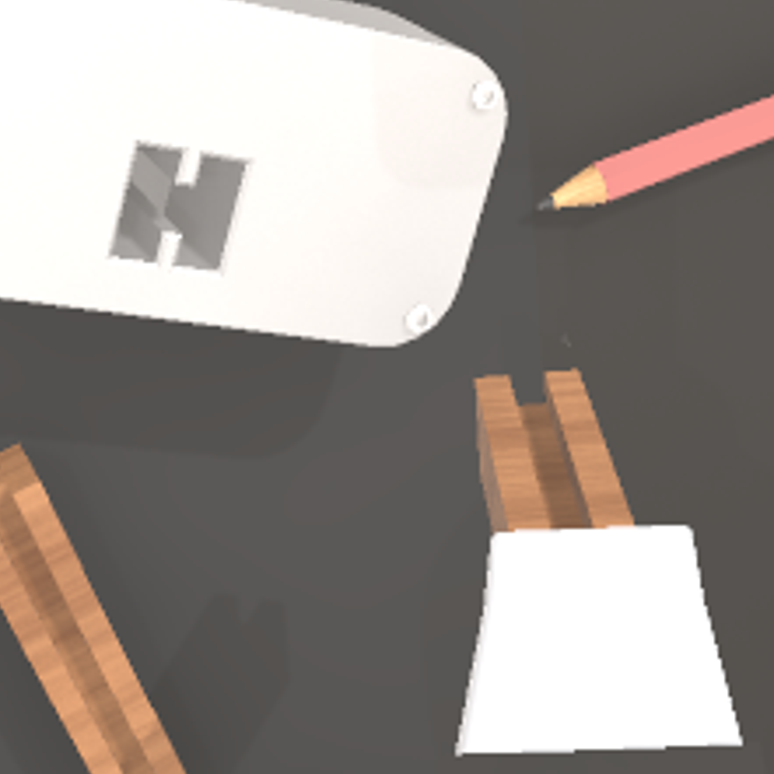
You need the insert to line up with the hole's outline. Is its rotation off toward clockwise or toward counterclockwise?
It's off toward counterclockwise.
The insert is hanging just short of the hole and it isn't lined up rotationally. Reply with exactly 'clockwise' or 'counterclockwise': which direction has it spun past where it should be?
counterclockwise
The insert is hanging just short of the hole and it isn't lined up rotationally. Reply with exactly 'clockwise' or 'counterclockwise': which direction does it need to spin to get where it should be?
clockwise
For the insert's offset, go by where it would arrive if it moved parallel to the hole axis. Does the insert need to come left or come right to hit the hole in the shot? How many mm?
Left, 38.7 mm
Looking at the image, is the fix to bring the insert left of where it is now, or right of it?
The fix is to bring it left.
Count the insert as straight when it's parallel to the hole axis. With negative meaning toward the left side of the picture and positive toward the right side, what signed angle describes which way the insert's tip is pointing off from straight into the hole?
+21°
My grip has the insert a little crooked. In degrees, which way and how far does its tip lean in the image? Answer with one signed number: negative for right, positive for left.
-21°
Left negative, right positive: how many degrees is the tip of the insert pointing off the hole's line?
21°
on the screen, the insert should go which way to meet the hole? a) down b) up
b
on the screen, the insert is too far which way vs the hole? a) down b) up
a
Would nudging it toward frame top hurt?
No
